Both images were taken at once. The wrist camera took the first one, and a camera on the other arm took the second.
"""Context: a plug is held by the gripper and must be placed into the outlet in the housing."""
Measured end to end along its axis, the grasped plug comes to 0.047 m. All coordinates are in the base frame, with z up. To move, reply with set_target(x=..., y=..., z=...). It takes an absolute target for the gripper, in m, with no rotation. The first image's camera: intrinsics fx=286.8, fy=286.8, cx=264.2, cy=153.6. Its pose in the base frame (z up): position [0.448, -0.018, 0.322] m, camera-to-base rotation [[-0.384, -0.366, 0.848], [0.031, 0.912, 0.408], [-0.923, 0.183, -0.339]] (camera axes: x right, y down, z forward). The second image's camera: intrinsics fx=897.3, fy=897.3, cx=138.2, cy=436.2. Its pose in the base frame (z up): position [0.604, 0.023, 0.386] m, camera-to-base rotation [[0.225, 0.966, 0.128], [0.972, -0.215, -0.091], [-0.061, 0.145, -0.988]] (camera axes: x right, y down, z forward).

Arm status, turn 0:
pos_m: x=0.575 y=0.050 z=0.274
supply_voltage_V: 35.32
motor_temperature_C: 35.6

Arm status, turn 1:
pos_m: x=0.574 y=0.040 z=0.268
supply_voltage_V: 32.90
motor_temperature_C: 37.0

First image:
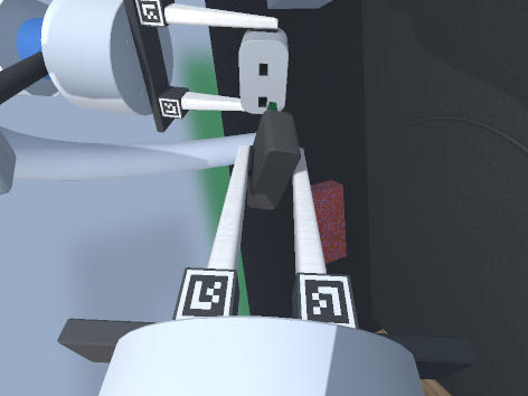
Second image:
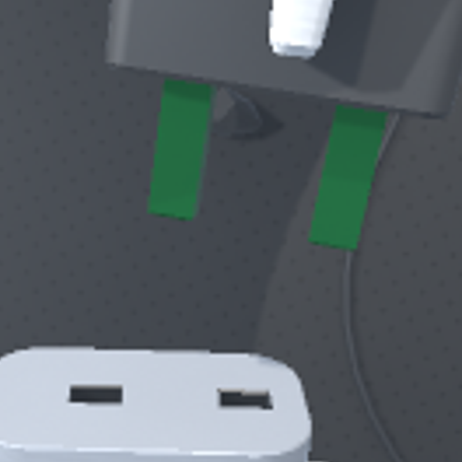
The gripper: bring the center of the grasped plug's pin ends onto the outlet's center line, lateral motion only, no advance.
set_target(x=0.573, y=0.030, z=0.271)
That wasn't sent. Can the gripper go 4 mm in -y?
set_target(x=0.574, y=0.036, z=0.268)
